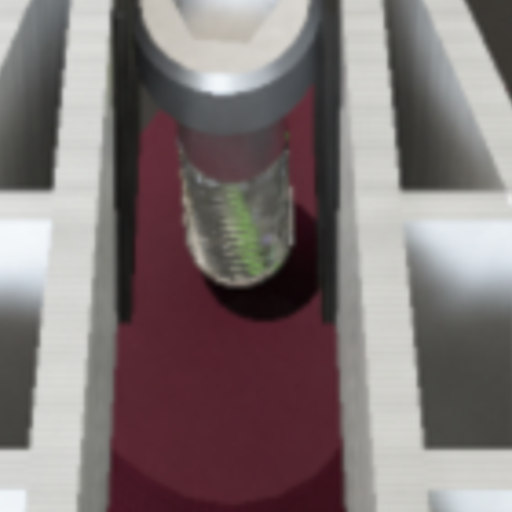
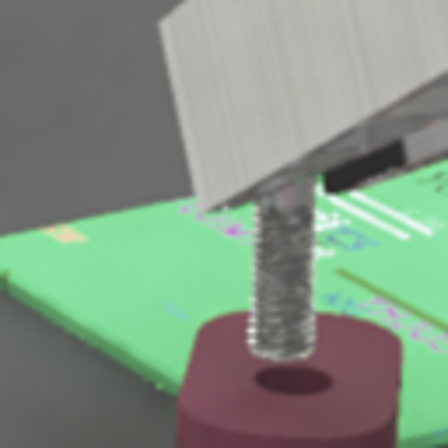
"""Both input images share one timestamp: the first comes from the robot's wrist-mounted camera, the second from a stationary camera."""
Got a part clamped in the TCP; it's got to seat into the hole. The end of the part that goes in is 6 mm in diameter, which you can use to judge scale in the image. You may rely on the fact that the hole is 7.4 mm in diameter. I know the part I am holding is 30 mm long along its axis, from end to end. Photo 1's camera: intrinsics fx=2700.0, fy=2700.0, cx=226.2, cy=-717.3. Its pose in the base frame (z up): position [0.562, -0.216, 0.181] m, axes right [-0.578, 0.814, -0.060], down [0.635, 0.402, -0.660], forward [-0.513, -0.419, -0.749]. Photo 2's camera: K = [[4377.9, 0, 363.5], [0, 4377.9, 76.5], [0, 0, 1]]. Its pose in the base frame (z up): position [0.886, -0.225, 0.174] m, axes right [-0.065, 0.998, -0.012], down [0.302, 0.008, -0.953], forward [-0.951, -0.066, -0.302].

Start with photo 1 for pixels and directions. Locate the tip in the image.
[239, 235]

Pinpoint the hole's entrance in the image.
[263, 256]

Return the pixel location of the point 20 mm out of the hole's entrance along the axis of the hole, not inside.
[267, 122]

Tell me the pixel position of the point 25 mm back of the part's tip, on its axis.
[227, 42]

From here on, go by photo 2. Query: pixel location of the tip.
[281, 350]

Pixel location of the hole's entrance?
[294, 380]

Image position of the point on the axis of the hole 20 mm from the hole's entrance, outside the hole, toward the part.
[306, 172]

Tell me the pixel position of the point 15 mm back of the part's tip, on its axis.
[284, 193]

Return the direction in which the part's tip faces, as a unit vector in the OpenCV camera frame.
[-0.02, 0.95, 0.30]

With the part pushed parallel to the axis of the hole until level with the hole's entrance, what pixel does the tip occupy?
[279, 381]

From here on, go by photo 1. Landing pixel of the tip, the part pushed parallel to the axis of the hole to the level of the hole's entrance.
[238, 253]

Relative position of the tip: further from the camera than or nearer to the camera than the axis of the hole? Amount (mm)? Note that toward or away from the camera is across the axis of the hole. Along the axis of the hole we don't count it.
further, 0.1 mm

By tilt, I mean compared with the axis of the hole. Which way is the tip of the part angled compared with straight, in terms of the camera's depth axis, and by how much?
Toward the camera, 1.5°

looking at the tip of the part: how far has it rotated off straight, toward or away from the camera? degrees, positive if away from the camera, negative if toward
-1.5°

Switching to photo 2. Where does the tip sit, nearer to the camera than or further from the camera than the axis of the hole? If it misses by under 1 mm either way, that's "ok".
ok

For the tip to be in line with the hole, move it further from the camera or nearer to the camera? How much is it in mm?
further, 0.6 mm
